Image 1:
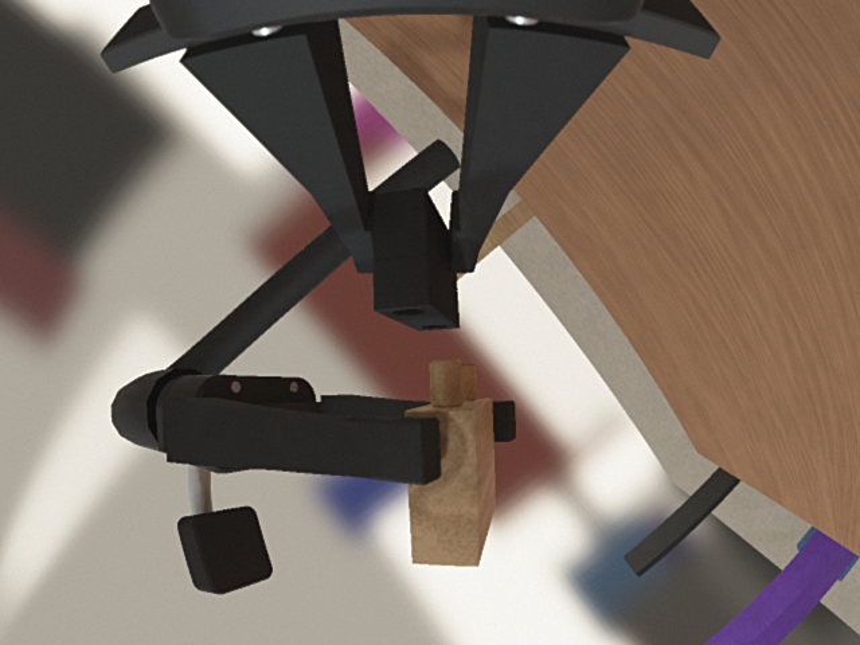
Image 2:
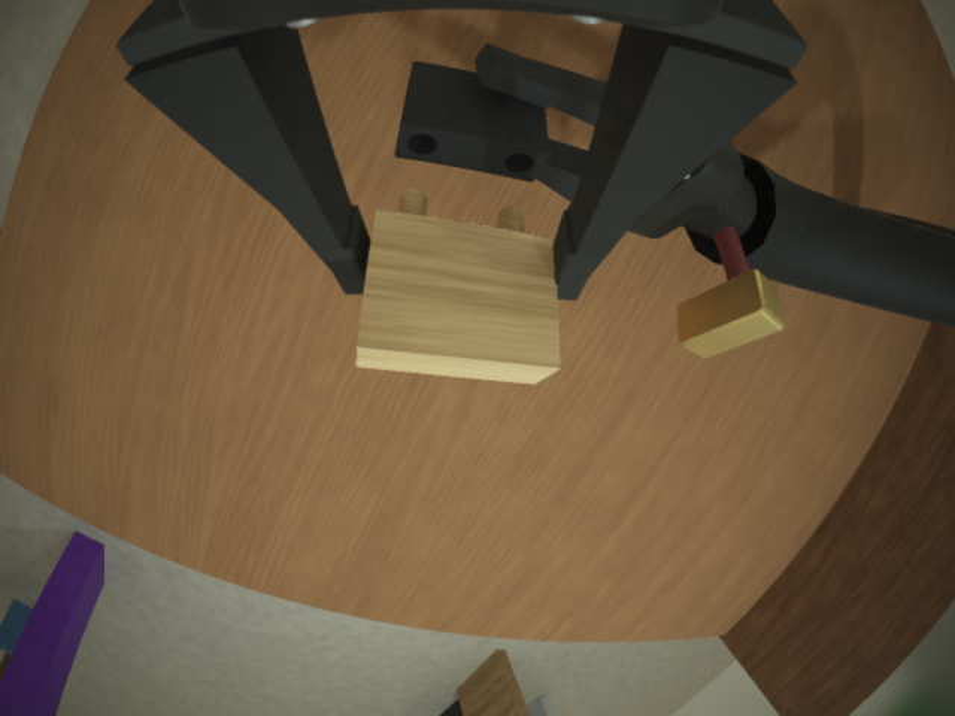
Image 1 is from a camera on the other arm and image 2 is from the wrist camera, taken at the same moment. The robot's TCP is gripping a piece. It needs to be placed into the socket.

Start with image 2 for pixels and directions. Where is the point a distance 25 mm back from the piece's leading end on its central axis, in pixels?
(460, 271)
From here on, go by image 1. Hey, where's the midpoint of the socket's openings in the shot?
(423, 320)
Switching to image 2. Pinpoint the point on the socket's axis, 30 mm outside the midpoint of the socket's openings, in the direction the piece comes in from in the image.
(468, 227)
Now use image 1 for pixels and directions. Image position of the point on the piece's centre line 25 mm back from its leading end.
(458, 441)
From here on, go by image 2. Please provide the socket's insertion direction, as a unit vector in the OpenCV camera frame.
[0.02, -0.95, 0.30]
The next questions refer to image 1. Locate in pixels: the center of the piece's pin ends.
(455, 362)
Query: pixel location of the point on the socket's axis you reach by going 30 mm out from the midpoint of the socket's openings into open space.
(427, 413)
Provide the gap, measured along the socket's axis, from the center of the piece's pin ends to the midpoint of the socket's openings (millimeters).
14.2 mm
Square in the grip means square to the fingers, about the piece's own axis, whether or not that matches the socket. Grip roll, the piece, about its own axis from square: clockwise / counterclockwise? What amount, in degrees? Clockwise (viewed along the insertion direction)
Clockwise, 15 degrees
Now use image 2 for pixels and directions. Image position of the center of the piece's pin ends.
(463, 204)
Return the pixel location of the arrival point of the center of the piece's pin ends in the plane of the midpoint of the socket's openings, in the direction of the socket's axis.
(465, 172)
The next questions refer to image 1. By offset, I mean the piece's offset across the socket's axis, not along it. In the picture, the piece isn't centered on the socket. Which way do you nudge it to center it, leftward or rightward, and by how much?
Leftward, 9.6 mm
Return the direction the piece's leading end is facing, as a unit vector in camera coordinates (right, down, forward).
[-0.04, -0.99, 0.15]
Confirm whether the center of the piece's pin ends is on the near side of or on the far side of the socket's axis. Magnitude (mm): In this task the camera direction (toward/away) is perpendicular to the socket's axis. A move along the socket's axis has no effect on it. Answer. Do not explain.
Near side, 2.4 mm
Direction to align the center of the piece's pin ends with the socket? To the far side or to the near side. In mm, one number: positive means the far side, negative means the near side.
2.4
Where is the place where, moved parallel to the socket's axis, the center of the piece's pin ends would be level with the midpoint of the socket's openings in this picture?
(453, 318)
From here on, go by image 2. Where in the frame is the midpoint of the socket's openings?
(471, 153)
